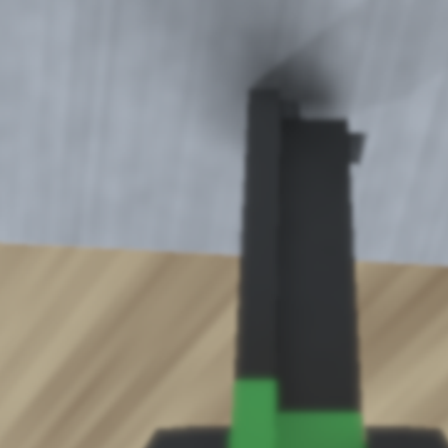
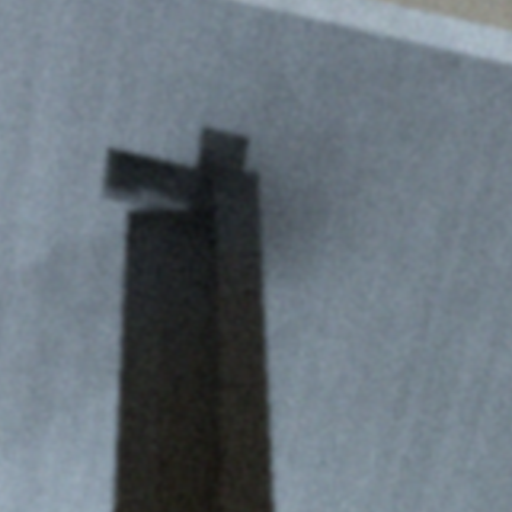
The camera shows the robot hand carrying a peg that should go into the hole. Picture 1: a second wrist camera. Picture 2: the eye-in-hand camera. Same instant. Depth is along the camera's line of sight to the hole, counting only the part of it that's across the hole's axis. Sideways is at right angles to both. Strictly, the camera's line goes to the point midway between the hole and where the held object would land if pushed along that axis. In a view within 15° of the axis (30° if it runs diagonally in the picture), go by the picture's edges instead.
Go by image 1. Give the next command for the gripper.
Swing the peg's rear end 6 degrees right and 10 degrees to the far side, pivoting on its tip. Twist it 10 degrees clockwise, as seen from its rear end. Move the peg 1.1 mm right and 2.4 mm to the far side. Then guide it straight in.
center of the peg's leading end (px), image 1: [298, 134]
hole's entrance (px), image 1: [314, 145]
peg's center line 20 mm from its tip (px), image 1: [298, 281]
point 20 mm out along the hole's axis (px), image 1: [354, 321]
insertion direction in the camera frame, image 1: [-0.13, -0.78, 0.61]
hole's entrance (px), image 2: [170, 187]
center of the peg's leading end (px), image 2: [191, 231]
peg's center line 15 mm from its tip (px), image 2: [191, 369]
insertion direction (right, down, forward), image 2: [0.13, -0.57, 0.81]
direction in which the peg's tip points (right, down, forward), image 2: [0.00, -0.69, 0.72]
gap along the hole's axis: 1.2 mm
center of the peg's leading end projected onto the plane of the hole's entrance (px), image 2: [194, 223]
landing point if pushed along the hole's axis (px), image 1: [296, 124]
